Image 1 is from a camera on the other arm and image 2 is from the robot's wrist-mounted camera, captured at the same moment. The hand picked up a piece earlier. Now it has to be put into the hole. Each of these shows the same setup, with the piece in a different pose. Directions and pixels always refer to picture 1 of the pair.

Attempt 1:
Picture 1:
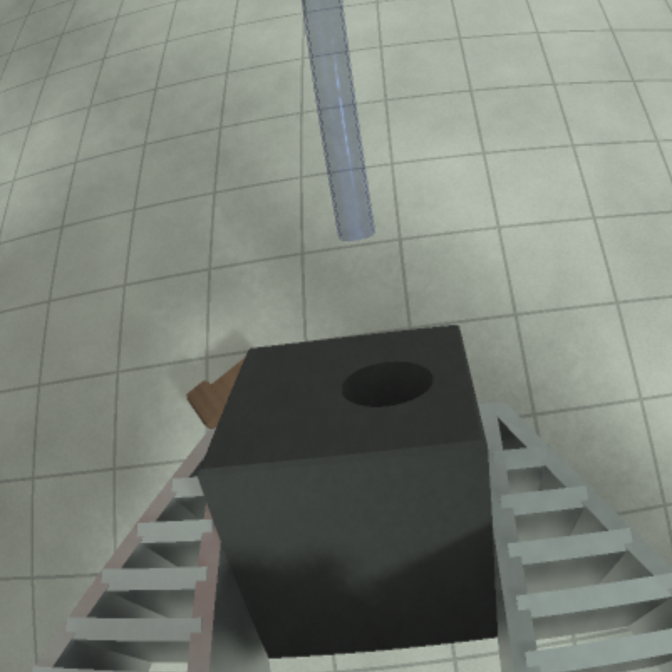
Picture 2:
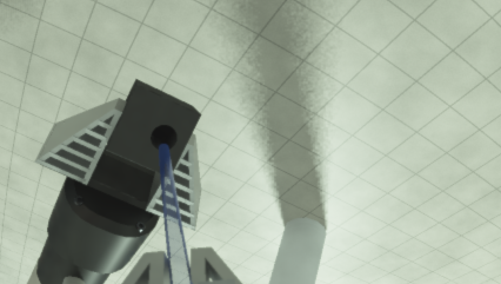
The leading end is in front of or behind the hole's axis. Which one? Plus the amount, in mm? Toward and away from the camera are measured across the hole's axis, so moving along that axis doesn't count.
In front, 1.0 mm

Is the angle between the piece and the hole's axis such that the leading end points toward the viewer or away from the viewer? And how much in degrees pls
Away, 1°
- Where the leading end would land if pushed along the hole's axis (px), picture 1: (378,388)

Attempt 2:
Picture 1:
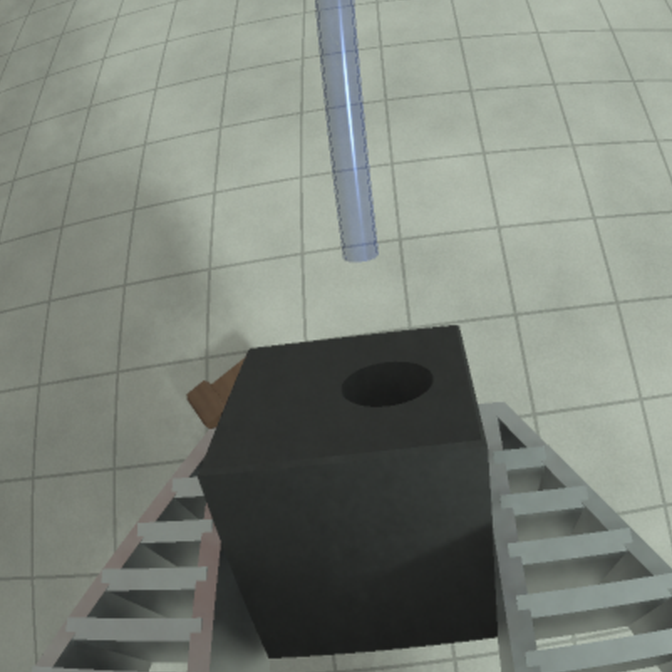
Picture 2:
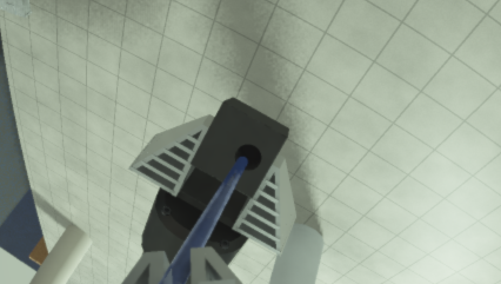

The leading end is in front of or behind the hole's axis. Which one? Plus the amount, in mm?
Behind, 1.0 mm

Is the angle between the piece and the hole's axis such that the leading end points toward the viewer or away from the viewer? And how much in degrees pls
0°
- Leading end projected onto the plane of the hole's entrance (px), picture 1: (378,380)

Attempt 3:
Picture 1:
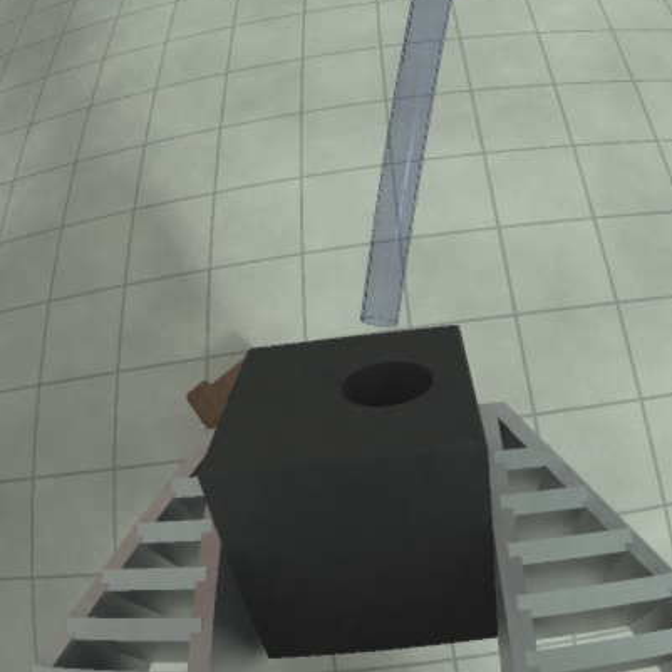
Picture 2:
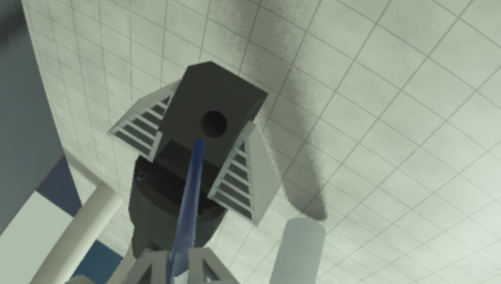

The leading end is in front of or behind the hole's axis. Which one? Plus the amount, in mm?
In front, 6.7 mm

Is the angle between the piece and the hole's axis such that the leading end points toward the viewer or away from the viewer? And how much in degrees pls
Toward, 8°
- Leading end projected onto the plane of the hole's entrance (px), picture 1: (391,409)
